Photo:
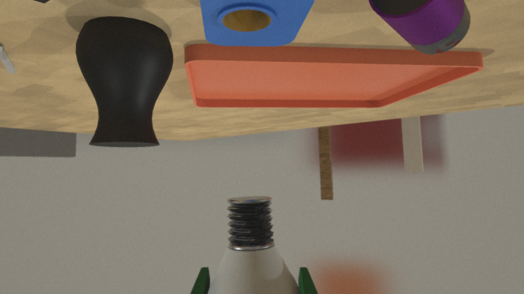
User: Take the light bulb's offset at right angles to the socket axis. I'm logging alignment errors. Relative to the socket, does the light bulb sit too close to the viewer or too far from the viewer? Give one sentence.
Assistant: It sits too far from the viewer.
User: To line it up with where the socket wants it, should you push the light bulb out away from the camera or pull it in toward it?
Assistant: Pull in
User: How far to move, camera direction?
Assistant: 5 mm toward the camera.
